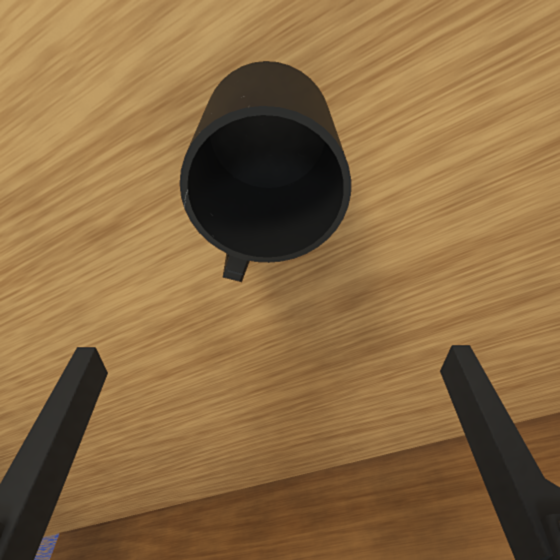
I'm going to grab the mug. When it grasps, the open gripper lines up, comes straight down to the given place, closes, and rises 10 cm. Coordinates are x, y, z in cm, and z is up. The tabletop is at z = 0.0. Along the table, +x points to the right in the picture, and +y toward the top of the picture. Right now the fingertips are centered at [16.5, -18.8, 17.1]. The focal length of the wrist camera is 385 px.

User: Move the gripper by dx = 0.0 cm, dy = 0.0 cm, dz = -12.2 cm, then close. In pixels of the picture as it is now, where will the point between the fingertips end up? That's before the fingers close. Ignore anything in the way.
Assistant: [274, 176]

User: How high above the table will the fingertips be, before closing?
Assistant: 4.9 cm

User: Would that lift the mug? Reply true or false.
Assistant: true

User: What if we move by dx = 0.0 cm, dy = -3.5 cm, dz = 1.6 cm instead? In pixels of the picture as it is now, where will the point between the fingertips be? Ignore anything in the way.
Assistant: [275, 466]

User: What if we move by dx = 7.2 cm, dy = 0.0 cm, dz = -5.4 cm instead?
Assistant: [453, 251]

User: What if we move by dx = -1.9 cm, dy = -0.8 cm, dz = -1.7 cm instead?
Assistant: [218, 335]

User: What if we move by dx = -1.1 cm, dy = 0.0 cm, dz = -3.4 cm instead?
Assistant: [245, 284]
